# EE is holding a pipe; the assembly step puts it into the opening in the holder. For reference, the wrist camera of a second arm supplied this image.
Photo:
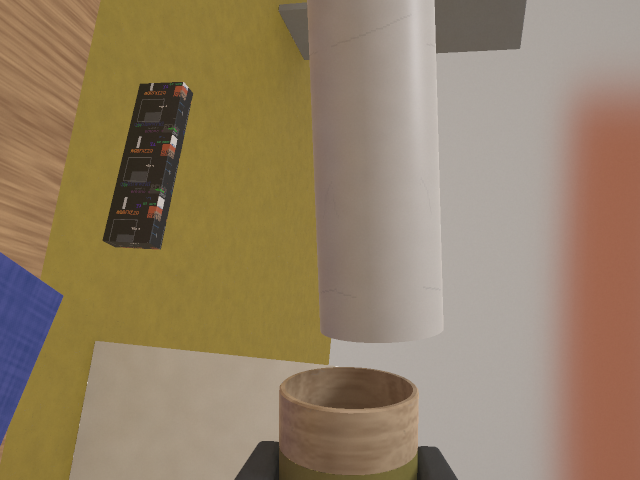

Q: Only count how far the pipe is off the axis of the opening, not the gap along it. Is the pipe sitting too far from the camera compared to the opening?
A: Yes

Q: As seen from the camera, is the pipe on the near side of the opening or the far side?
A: far

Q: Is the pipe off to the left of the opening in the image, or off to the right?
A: It's off to the right.

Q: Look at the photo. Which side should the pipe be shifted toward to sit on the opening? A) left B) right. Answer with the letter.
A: A

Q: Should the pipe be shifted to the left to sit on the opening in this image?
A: Yes

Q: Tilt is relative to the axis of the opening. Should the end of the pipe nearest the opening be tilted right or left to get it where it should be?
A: left

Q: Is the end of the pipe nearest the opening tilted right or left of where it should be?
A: right

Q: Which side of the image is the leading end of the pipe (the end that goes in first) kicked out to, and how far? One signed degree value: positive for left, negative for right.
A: -3°
